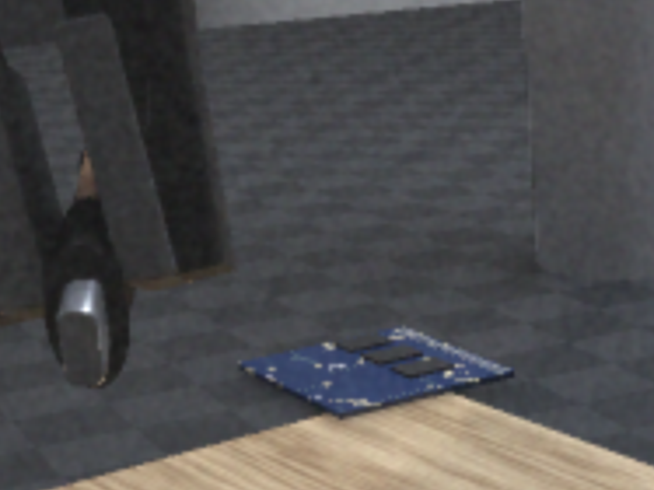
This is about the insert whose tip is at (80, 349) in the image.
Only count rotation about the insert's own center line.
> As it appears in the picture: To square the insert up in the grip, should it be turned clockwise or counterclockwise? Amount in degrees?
counterclockwise, 9.2°

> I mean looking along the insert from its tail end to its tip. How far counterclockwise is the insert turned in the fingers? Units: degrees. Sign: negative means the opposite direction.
9.2

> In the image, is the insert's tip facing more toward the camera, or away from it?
toward

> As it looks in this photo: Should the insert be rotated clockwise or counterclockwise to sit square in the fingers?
counterclockwise

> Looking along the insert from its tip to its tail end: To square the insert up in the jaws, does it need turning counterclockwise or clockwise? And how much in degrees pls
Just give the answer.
counterclockwise, 9.2°
